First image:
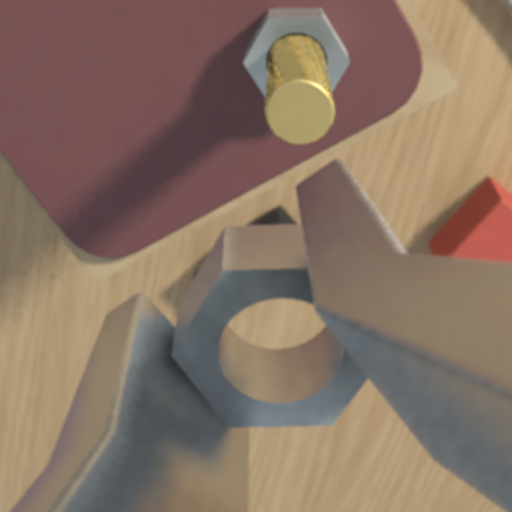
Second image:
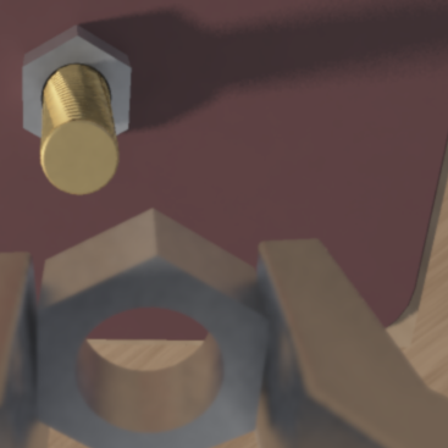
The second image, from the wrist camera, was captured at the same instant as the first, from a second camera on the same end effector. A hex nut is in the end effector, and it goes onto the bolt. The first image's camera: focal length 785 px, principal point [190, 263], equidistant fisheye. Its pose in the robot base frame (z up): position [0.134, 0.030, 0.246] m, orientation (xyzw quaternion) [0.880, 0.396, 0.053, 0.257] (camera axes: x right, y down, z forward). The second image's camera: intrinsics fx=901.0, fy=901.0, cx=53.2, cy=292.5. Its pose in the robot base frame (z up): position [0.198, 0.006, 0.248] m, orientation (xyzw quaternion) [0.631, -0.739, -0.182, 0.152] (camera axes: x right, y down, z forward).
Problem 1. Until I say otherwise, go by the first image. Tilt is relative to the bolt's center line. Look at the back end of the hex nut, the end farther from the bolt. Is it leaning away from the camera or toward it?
Toward it
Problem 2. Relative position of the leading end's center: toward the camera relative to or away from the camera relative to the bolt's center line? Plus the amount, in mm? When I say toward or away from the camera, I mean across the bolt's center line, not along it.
Away, 4 mm
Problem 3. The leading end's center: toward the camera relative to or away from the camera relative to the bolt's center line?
Away
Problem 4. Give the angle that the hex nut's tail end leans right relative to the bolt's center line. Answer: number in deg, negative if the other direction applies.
+3
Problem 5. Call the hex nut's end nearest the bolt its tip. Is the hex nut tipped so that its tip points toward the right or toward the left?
Its tip points toward the left.
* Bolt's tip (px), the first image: [300, 113]
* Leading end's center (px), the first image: [277, 301]
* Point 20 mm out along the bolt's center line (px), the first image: [303, 167]
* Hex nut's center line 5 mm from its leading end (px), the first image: [279, 330]
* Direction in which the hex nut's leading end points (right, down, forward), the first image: [0.06, -0.46, 0.88]
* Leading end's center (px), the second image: [145, 314]
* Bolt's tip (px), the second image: [80, 158]
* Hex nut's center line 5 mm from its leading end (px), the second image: [147, 347]
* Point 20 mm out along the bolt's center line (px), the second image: [84, 222]
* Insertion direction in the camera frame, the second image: [0.00, -0.46, 0.89]
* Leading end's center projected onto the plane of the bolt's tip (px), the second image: [115, 144]
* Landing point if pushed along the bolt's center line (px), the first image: [280, 138]
